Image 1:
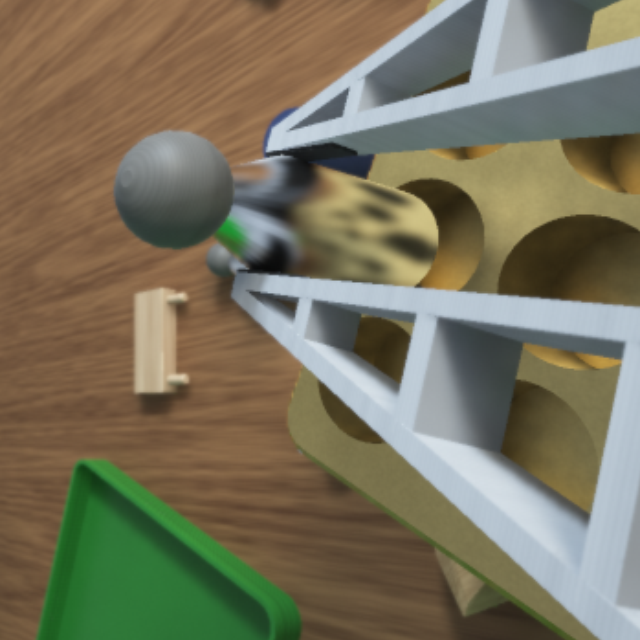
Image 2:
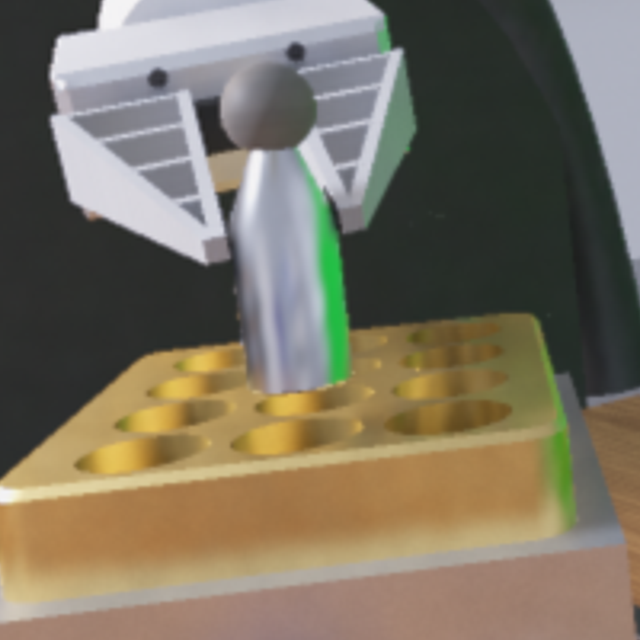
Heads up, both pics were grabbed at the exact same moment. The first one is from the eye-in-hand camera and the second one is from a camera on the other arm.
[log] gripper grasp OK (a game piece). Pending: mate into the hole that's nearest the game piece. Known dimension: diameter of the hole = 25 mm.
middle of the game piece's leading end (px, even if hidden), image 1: [388, 243]
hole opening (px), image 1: [419, 241]
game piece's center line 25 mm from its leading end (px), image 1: [297, 220]
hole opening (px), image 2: [296, 434]
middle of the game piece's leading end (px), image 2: [301, 382]
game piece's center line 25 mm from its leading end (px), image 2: [286, 253]
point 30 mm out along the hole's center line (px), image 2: [278, 280]
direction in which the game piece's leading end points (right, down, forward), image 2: [0.10, 0.99, 0.08]
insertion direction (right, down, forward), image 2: [0.10, 0.99, 0.09]
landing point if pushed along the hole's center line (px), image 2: [306, 432]
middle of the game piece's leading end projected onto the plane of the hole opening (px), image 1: [419, 251]

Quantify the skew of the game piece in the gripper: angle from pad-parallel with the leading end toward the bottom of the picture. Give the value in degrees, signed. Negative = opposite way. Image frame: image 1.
-6

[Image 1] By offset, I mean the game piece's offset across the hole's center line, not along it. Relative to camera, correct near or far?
Far

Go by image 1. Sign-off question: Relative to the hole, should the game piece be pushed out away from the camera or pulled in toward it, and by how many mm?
Out away from the camera, 0.8 mm

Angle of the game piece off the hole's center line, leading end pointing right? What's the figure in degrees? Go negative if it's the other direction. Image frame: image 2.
0

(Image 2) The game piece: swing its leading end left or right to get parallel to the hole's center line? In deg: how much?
0°

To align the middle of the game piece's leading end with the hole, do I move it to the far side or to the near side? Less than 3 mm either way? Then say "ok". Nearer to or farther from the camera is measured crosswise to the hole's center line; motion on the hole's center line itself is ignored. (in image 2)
ok
